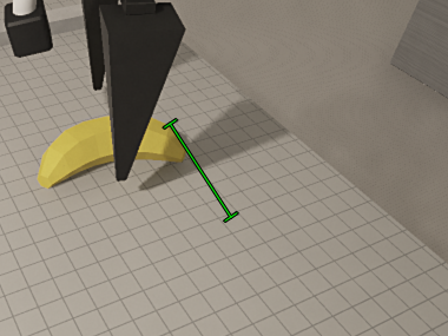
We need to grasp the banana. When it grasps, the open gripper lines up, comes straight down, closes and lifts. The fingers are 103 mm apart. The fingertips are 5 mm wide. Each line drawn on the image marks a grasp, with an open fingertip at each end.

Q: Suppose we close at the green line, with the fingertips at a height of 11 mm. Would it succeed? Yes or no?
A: No
